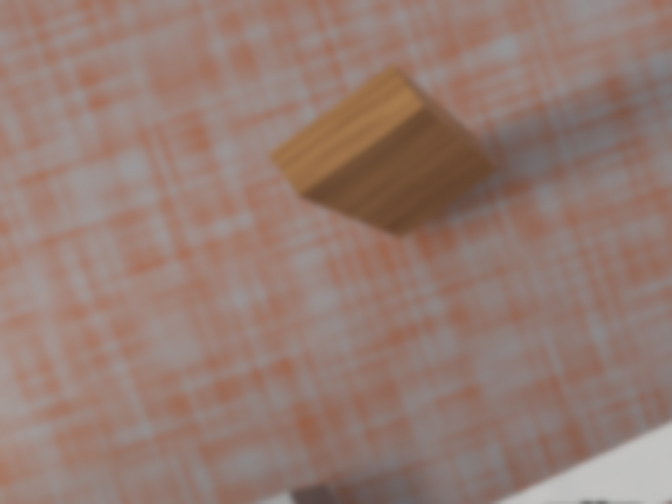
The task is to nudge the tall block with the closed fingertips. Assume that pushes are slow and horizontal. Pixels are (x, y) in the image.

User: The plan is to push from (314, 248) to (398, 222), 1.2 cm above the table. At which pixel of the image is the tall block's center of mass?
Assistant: (397, 162)

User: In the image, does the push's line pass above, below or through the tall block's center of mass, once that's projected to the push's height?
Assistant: Below it

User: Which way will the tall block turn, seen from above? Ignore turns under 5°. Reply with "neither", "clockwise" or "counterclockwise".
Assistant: counterclockwise
